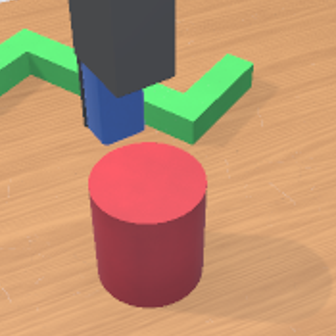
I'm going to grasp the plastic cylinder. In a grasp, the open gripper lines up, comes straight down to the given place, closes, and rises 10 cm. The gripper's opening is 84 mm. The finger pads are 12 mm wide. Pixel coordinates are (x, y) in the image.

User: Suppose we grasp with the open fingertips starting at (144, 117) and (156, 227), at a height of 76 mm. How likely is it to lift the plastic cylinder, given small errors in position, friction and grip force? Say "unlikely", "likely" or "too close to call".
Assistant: unlikely
